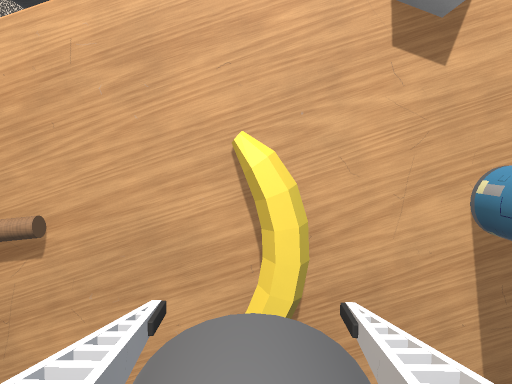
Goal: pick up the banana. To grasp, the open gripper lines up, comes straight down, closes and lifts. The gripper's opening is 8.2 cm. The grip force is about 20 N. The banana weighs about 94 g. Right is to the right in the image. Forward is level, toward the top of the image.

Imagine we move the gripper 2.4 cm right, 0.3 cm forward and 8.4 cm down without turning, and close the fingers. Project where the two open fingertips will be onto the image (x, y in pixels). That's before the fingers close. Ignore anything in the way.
[229, 251] and [344, 253]

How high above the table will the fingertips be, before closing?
1.2 cm

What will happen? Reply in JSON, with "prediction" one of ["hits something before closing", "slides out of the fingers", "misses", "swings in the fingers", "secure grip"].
{"prediction": "secure grip"}

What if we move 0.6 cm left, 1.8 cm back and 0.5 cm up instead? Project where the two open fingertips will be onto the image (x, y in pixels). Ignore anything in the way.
[152, 349] and [328, 350]
